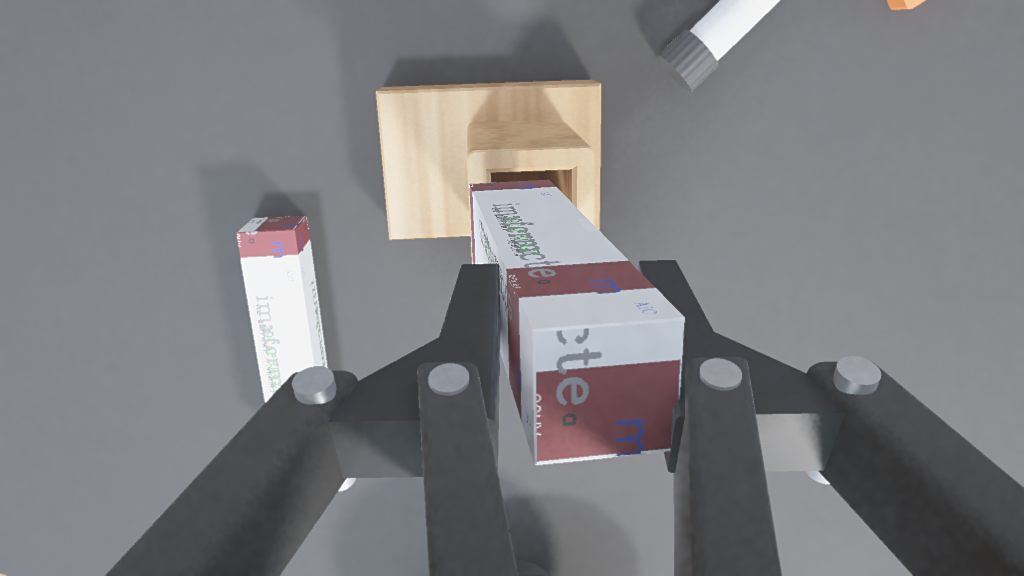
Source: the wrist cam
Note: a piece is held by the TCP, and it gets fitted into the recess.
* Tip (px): (510, 220)
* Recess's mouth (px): (532, 211)
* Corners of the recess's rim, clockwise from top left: (490, 173), (572, 169), (572, 248), (493, 252)
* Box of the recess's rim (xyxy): [490, 169, 572, 252]
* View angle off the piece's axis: 16.3 degrees
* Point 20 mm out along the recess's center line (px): (541, 236)
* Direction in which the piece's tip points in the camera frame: [-0.14, -0.33, 0.93]
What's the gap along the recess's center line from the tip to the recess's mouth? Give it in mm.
Unclear when looking along the axis: about 4 to 21 mm. A look from the side would settle it.
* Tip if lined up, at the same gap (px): (535, 220)
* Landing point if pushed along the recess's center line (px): (508, 211)
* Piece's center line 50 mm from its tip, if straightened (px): (529, 307)
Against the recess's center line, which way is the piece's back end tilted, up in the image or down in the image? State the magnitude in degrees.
Up, 0.2 degrees
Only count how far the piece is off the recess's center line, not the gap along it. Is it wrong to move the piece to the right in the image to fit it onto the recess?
No
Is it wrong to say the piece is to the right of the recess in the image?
Yes
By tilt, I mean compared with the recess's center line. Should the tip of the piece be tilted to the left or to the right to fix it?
The tip should be tilted to the right.
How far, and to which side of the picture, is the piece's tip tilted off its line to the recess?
4.8° to the left
